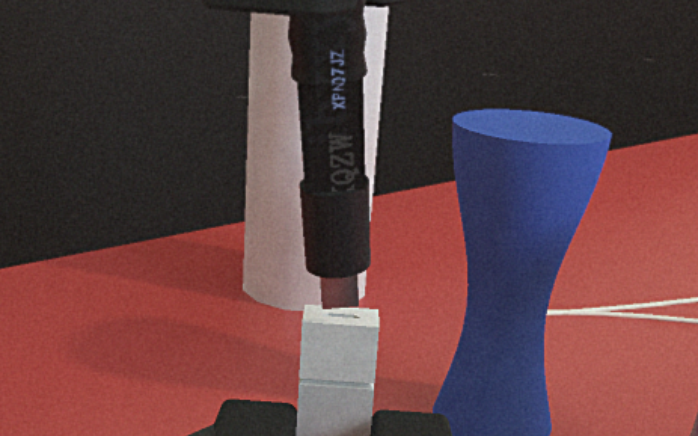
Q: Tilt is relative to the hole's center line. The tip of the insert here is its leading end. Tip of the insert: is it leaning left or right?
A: Right.

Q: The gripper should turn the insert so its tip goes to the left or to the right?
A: So the tip goes to the left.

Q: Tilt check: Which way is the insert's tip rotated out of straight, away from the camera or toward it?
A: The tip is rotated 22° away from the camera.

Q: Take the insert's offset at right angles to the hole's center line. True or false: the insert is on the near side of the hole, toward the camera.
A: True
